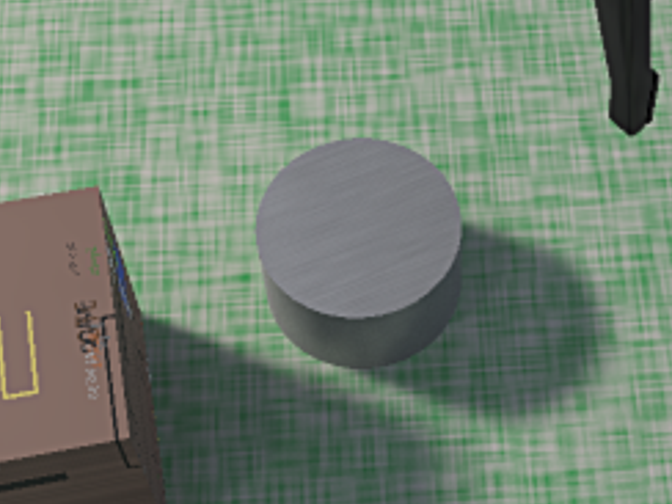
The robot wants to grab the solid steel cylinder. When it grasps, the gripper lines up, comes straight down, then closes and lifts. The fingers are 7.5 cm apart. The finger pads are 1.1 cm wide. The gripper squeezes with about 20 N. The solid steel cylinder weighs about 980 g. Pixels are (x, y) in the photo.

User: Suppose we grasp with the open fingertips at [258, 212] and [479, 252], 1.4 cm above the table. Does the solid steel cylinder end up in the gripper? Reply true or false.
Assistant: true
